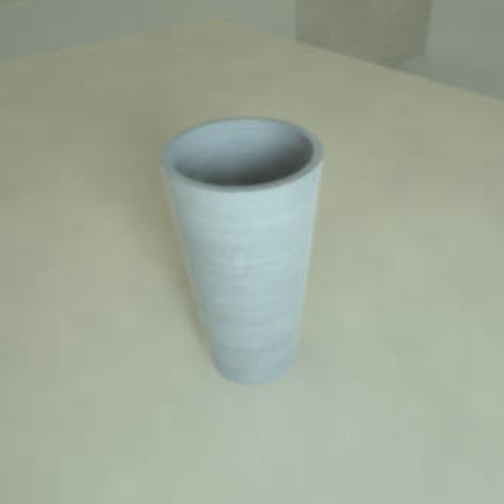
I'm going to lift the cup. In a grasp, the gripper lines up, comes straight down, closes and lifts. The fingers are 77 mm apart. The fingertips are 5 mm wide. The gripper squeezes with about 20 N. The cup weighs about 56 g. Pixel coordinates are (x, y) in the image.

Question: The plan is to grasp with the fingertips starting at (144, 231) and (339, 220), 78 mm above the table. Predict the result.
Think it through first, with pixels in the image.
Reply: Way in: clear.
The fingers overlap it by 31 mm from their tips.
Width at the pads: 57 mm
Once gripped, the pads press on it head-on.
Weight: about 56 g
Center of mass: (248, 263), 6 mm horizontally from the middle of where it's gripped
The pads can hold that.
Answer: It's held firmly, and lifts cleanly.
